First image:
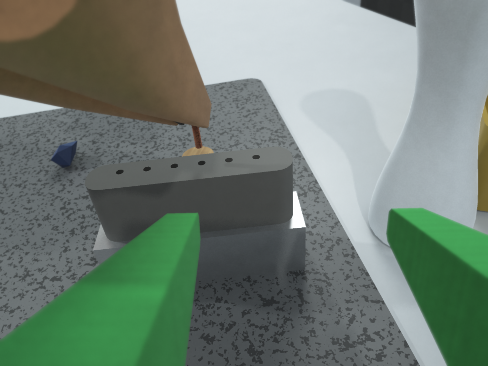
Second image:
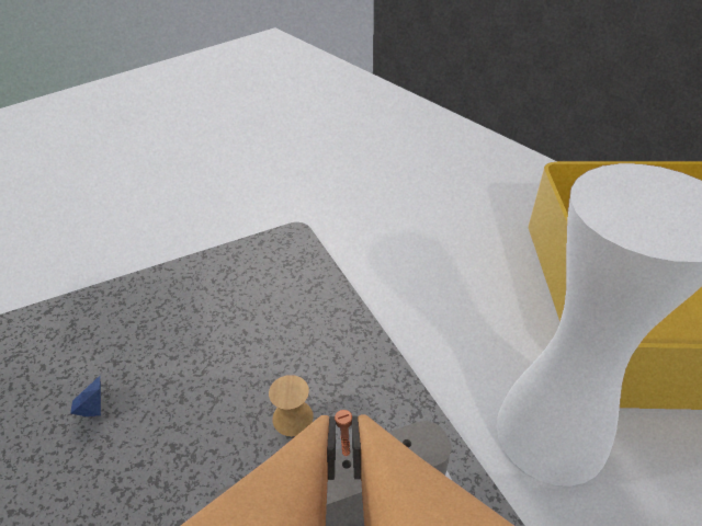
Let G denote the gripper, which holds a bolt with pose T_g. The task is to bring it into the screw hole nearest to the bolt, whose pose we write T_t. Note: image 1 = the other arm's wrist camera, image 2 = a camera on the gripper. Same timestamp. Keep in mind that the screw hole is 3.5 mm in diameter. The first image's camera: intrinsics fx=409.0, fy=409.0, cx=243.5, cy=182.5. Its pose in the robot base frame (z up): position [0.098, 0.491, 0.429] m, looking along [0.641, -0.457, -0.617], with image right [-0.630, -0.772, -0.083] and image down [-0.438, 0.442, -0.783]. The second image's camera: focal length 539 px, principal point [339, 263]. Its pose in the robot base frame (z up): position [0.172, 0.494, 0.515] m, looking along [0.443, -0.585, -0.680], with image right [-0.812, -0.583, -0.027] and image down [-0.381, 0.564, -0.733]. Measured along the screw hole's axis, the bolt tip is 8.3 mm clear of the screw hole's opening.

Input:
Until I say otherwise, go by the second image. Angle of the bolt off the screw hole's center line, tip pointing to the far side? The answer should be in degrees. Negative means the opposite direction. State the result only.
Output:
-2
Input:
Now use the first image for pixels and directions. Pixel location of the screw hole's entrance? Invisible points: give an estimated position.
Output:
[201, 162]
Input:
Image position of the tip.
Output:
[199, 147]
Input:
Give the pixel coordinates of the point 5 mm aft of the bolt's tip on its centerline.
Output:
[197, 136]
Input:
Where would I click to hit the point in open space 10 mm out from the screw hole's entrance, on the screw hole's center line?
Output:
[198, 143]
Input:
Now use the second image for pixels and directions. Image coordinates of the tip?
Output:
[346, 452]
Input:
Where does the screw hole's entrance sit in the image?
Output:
[346, 464]
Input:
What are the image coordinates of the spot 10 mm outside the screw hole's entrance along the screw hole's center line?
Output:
[346, 450]
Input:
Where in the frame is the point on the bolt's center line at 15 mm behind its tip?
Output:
[344, 429]
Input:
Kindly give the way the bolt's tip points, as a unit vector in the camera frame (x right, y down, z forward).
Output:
[0.05, 0.76, 0.65]
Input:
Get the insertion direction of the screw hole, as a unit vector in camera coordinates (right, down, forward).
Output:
[0.03, 0.73, 0.68]
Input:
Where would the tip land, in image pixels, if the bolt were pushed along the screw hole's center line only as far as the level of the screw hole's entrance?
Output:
[346, 463]
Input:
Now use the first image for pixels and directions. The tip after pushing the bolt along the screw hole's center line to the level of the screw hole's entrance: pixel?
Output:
[201, 162]
